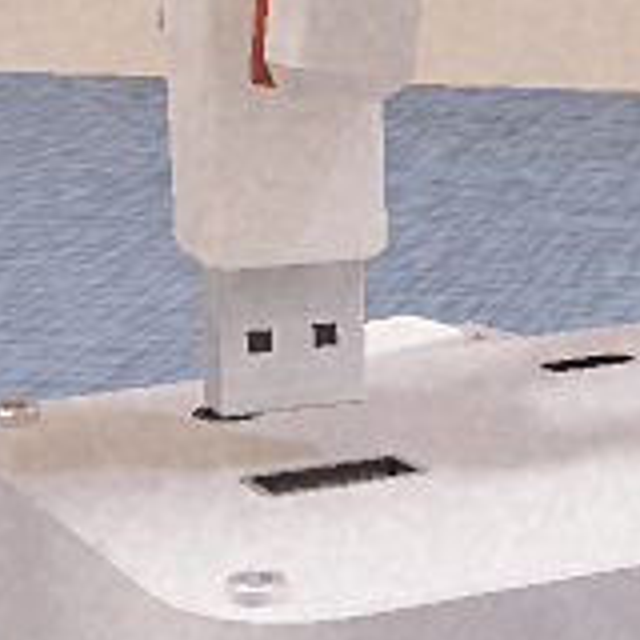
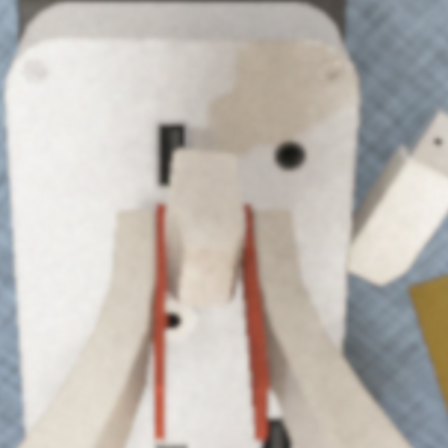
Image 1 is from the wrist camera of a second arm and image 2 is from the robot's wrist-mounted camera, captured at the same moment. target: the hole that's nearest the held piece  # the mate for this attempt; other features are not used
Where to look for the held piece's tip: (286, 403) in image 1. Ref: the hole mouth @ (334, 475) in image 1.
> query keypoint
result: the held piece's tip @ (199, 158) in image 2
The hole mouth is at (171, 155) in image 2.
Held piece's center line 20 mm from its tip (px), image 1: (276, 147)
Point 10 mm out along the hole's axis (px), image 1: (330, 349)
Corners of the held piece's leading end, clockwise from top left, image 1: (204, 404), (349, 389), (368, 402), (220, 418)
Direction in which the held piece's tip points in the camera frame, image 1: [0.00, 0.94, 0.35]
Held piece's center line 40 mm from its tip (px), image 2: (206, 274)
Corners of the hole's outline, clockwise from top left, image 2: (157, 124), (185, 124), (185, 187), (157, 187)
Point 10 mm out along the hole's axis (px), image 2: (171, 180)
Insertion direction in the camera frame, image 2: [0.00, -0.39, 0.92]
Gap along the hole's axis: 4.8 mm
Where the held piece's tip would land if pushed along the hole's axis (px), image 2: (198, 147)
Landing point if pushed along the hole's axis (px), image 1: (288, 462)

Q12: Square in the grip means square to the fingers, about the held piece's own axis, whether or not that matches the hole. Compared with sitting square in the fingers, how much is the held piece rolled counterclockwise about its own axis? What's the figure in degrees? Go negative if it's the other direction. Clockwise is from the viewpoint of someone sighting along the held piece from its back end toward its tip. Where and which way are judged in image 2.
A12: -6

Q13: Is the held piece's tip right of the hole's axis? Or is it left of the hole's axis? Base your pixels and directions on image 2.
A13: Right

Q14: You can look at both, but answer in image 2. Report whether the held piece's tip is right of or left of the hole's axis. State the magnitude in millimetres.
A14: Right, 5.0 mm

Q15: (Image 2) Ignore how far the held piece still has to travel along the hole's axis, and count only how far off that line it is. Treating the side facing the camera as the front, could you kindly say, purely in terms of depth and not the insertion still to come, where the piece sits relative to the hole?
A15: In front of it

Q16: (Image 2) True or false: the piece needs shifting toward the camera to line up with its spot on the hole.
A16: False

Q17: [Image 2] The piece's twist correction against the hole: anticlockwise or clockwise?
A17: The twist correction is anticlockwise.

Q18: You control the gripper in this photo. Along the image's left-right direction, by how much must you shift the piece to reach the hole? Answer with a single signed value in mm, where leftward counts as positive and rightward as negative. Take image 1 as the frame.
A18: -3.5 mm

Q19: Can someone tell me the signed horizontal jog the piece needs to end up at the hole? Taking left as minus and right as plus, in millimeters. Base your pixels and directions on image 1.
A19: +3.5 mm

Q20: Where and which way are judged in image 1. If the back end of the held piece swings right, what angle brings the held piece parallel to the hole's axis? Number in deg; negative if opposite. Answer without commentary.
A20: 0
